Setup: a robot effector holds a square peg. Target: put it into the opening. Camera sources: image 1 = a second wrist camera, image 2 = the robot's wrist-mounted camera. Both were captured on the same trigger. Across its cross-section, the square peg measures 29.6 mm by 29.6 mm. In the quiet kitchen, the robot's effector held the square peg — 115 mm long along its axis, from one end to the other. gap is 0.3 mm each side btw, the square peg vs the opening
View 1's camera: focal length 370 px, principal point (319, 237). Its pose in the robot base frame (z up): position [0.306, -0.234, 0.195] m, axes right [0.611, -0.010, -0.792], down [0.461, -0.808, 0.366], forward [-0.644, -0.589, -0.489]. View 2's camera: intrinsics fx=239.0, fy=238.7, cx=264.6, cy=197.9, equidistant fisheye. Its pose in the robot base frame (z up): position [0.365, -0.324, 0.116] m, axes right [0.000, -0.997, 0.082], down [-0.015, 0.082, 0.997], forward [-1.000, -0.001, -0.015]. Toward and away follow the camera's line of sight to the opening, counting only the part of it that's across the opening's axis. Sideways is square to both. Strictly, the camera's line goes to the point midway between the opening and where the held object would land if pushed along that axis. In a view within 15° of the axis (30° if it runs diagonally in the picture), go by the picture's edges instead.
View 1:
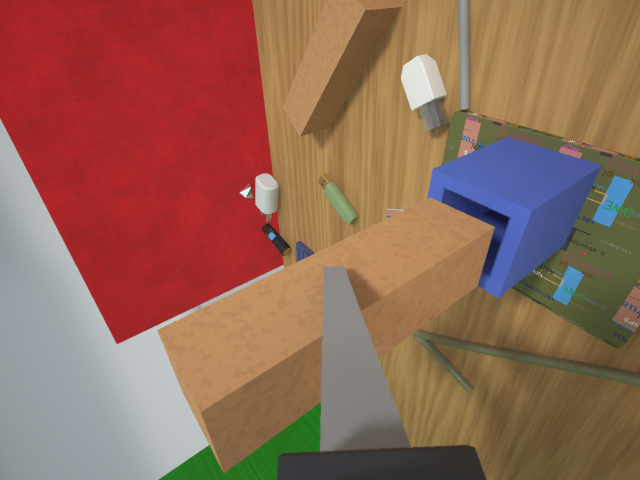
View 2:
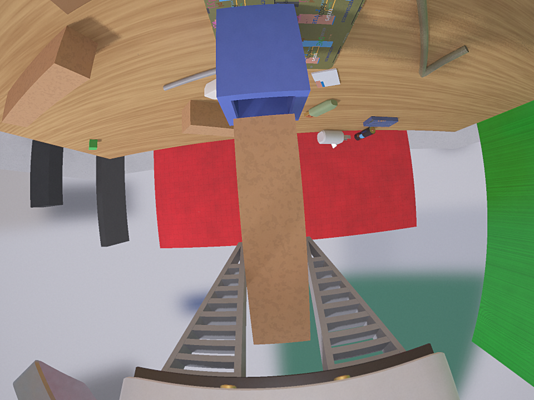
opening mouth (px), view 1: (465, 233)
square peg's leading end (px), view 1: (453, 241)
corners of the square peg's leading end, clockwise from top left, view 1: (430, 197), (494, 226), (477, 286), (421, 253)
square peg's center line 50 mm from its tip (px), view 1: (367, 293)
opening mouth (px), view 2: (263, 109)
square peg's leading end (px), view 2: (264, 125)
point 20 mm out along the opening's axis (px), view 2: (266, 144)
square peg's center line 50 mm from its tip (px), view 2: (272, 218)
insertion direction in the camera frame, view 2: [-0.08, -1.00, 0.01]
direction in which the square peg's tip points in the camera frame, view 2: [-0.08, -1.00, 0.01]
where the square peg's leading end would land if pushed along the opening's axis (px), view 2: (263, 109)
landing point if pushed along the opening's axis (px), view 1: (467, 233)
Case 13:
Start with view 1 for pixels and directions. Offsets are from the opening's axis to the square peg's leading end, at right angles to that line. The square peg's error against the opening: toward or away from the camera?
Toward
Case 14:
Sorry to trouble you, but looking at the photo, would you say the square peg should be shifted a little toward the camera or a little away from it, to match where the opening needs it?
away
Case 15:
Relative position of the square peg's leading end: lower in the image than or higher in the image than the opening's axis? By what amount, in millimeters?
lower, 0.5 mm
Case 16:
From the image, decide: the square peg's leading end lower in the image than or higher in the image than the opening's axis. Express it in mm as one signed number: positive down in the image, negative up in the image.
0.5
